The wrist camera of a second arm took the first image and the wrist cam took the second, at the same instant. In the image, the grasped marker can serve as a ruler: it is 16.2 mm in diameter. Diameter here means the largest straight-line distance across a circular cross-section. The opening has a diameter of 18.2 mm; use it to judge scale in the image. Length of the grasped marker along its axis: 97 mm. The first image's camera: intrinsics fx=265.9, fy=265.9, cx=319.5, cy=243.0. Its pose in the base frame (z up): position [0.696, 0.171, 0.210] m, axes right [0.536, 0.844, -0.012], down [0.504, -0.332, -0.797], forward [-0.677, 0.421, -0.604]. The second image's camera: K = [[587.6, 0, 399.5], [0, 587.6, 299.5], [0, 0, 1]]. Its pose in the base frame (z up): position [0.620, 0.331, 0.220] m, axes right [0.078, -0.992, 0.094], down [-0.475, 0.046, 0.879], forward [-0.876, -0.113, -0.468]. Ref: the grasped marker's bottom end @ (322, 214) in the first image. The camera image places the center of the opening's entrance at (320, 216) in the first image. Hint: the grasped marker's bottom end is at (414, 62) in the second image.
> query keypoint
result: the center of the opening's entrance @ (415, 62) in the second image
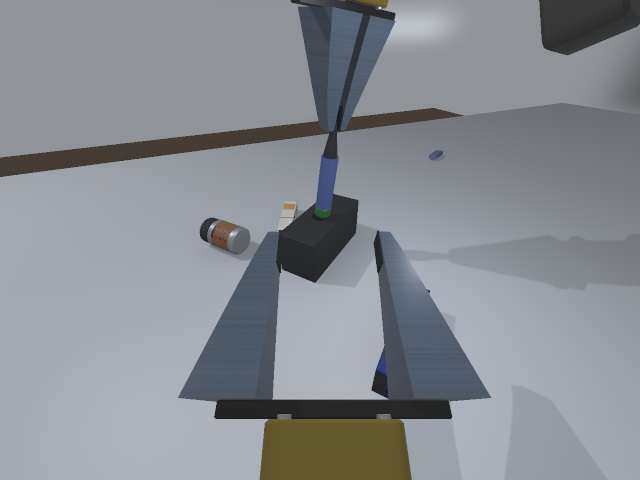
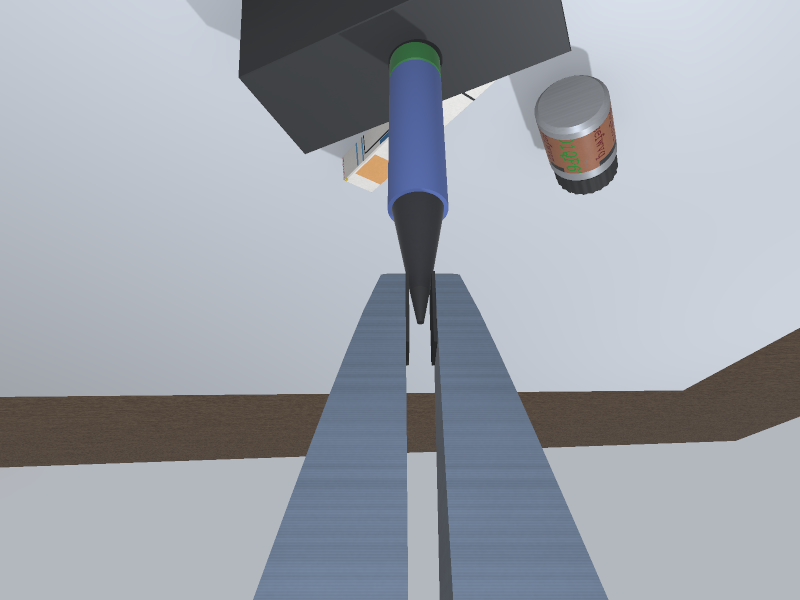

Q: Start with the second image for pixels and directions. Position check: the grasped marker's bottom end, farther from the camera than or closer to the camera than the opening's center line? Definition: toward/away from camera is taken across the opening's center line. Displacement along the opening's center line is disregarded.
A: Closer
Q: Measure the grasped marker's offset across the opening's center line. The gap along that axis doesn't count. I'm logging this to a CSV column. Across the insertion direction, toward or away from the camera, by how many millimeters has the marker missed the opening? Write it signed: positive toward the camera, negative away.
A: 3.3
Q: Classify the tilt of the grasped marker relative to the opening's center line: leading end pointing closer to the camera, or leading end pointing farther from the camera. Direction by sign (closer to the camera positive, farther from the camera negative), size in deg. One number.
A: -5.2
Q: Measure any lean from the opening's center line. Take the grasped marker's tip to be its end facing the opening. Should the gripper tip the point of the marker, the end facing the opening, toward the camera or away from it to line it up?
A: Toward the camera
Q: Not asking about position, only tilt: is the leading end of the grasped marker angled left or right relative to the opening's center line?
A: Right
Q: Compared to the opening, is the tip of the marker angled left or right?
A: Right.
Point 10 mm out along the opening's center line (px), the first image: (320, 208)
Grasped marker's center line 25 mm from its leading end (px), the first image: (325, 193)
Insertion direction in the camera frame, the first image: [0.01, 0.80, 0.60]
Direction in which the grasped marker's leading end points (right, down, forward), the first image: [-0.11, 0.79, 0.60]
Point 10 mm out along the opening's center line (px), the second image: (418, 84)
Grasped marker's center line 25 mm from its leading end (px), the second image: (416, 115)
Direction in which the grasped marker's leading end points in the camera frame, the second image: [0.00, -0.84, 0.54]
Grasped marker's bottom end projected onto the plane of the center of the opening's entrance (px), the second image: (413, 54)
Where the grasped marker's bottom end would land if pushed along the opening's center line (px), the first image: (322, 217)
